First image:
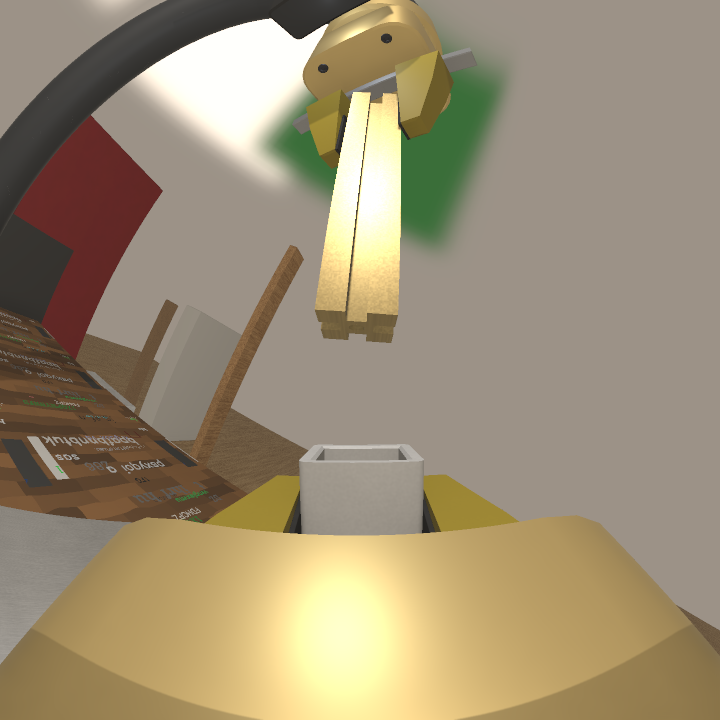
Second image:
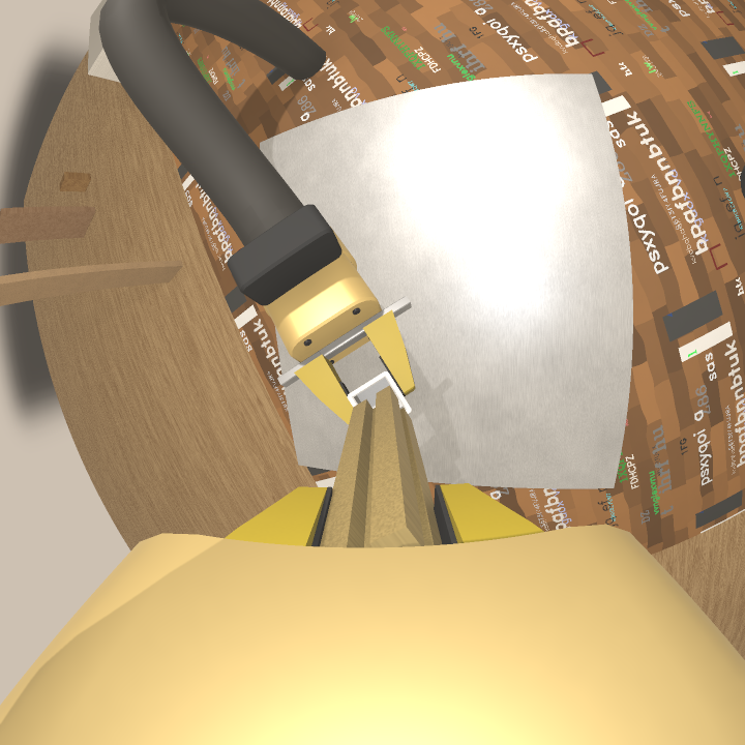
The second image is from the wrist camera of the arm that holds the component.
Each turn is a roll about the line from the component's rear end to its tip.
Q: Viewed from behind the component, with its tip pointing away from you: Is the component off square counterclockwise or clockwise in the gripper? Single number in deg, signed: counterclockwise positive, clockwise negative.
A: 30.4
